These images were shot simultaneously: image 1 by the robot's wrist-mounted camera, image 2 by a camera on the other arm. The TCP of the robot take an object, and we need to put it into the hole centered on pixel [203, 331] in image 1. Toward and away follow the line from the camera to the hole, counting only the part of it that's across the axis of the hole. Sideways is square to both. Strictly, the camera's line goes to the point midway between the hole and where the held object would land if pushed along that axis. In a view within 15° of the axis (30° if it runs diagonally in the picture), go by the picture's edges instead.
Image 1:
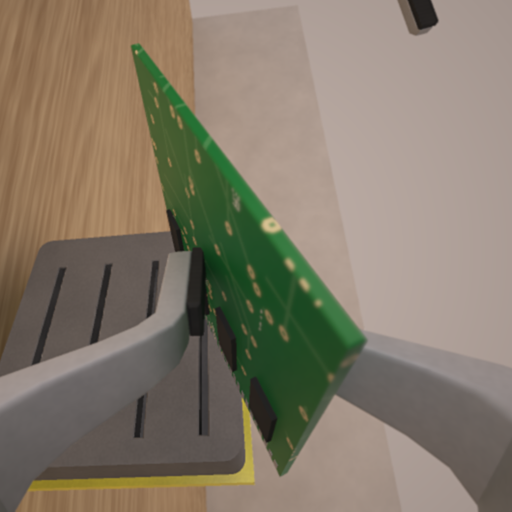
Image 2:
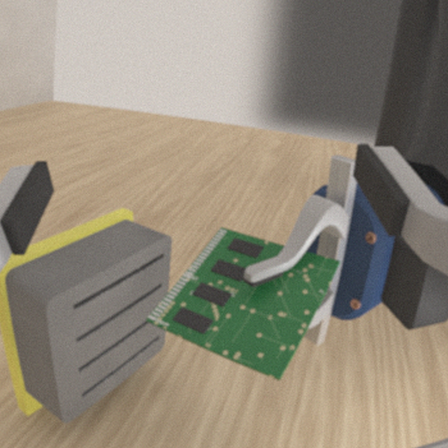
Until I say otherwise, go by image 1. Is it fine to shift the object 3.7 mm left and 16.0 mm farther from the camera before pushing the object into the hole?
Not yet. Tilt the object's back end 3° left, pivoting on its leading end. Twist it 22° clockwise, as seen from its back end. Then make that move, and slide it straight in.
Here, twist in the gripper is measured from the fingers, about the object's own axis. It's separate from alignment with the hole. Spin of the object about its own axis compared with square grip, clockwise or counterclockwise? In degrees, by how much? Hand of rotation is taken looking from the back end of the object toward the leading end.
22° counterclockwise
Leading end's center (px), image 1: [221, 345]
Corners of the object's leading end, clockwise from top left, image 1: [178, 262], [183, 260], [284, 468], [277, 472]
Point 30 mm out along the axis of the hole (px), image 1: [188, 279]
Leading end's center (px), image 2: [186, 271]
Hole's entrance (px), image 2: [123, 279]
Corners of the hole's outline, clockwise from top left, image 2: [74, 305], [163, 253], [163, 257], [74, 310]
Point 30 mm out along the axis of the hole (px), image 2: [179, 306]
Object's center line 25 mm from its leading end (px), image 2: [238, 290]
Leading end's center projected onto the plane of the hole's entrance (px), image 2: [145, 253]
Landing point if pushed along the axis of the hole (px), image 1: [228, 377]
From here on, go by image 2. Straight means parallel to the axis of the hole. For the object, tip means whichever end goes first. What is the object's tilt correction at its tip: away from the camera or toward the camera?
The tip needs 3° toward the camera.
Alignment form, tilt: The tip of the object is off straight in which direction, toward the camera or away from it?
The tip is off straight by 3° away from the camera.
